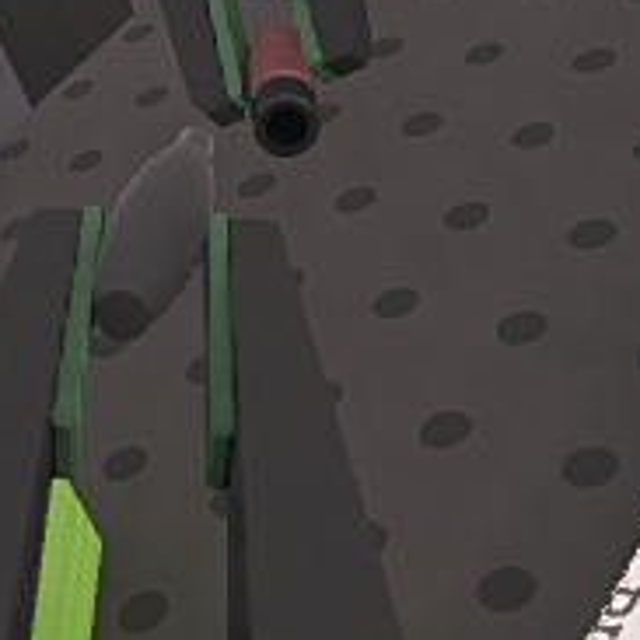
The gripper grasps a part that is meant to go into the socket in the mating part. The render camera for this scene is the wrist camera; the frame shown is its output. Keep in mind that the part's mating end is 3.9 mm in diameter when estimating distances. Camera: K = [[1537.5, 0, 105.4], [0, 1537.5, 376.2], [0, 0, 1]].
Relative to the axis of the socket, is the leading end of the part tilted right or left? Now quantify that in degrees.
8 deg right
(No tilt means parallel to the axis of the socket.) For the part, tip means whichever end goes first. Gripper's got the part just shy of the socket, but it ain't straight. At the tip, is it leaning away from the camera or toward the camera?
Away
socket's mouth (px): (286, 128)
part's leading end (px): (195, 144)
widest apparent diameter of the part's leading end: 37 px
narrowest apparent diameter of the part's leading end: 35 px
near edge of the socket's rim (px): (285, 108)
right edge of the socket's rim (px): (307, 126)
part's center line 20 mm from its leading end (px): (163, 218)
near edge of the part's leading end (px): (194, 126)
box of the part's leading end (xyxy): [177, 126, 214, 161]
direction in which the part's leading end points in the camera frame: [0.20, -0.48, 0.86]
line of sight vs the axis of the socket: 23 deg
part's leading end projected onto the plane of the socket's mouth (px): (195, 134)
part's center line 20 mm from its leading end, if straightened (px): (194, 229)
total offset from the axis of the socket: 10 mm
